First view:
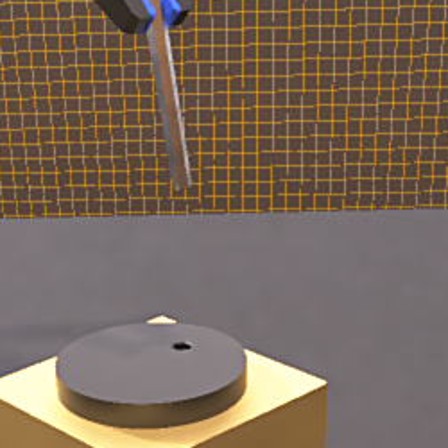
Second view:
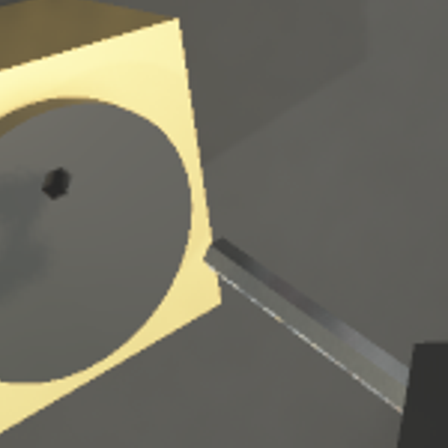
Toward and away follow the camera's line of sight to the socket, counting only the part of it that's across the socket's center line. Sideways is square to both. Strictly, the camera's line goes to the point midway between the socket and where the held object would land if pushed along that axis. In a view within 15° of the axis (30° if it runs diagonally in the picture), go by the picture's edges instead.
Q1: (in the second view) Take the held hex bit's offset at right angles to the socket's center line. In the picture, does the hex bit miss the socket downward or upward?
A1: It misses upward in the picture.
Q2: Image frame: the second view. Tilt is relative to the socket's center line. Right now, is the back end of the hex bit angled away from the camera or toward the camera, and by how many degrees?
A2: Away from the camera, 7.9 degrees
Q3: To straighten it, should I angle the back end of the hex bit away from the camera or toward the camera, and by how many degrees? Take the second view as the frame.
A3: Toward the camera, 7.9 degrees
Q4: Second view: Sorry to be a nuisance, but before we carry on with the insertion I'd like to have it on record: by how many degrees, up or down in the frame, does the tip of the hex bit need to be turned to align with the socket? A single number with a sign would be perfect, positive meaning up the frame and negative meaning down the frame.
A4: -6.4°
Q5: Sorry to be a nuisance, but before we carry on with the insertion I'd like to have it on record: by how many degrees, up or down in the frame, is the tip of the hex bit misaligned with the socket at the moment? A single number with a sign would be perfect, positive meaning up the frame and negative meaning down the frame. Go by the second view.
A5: +6.4°
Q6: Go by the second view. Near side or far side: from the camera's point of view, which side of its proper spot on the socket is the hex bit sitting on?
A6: Far side
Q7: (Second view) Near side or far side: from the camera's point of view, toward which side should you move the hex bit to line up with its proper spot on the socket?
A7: Near side
